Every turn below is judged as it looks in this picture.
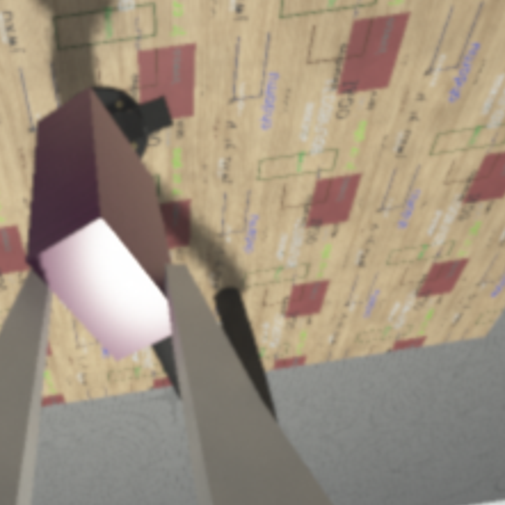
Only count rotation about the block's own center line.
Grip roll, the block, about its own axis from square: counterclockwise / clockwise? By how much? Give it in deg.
Counterclockwise, 31.8°

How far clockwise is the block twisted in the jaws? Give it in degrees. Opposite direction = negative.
-31.8
